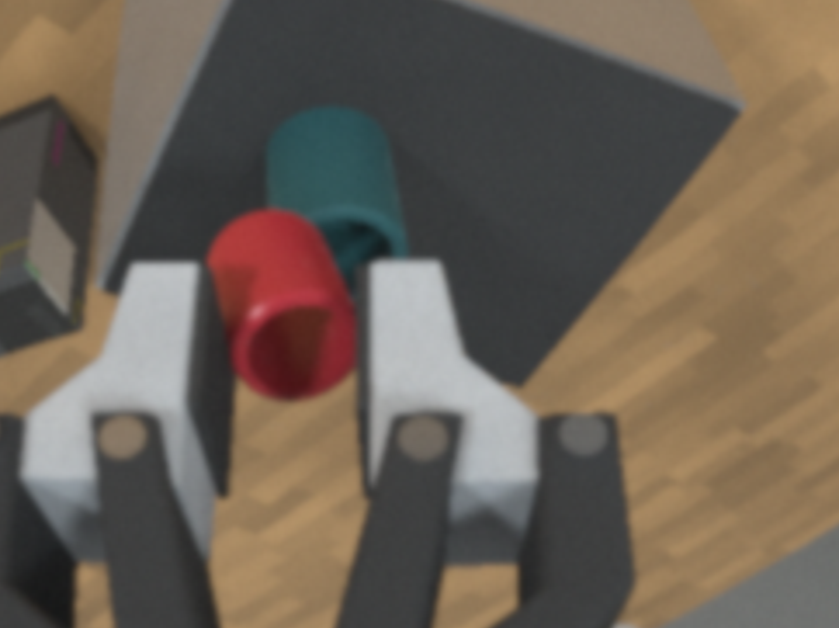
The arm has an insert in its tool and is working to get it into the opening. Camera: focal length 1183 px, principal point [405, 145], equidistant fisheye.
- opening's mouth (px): [340, 258]
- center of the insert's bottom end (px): [267, 264]
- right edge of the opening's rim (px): [394, 253]
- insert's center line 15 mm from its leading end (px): [291, 329]
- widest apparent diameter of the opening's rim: 108 px
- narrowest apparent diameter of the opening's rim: 76 px
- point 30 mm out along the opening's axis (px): [361, 429]
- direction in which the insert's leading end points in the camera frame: [-0.28, -0.41, 0.87]
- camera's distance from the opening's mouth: 16.7 cm
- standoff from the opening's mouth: 13.2 mm
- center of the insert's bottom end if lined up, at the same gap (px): [348, 329]
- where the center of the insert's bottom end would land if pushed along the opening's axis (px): [263, 193]
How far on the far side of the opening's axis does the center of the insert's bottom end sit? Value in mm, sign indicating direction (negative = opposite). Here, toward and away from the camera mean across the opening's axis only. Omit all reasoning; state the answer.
-13.7
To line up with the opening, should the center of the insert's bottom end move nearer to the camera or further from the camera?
further
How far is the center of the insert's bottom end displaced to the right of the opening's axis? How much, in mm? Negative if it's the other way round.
-9.6
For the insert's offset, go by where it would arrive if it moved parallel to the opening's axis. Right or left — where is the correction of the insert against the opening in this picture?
Right
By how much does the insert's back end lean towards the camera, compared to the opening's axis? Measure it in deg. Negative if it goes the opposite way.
14
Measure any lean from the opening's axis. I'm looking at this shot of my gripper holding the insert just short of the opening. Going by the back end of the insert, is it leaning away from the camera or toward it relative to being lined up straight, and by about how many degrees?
Toward the camera, 14°
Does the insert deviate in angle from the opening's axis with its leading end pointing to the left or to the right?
left
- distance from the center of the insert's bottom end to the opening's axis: 16.7 mm
